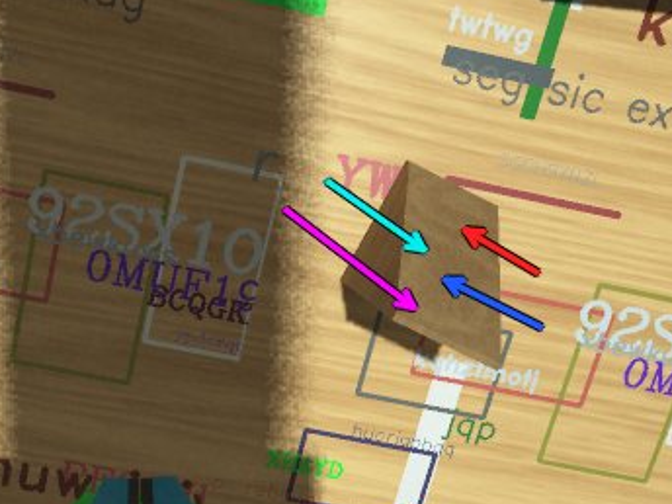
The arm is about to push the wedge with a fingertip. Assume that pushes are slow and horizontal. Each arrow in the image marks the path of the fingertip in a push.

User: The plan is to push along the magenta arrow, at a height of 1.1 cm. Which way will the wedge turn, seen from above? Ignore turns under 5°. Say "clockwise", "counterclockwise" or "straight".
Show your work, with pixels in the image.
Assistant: The push goes from (286, 210) to (413, 307).
In the image, it goes mostly right.
The center of mass is at (426, 270). Projected to the push's height, it's at (420, 267).
The push's line passes below the center of mass.
Pushing right, below the center of mass, turns it counterclockwise.
Answer: counterclockwise
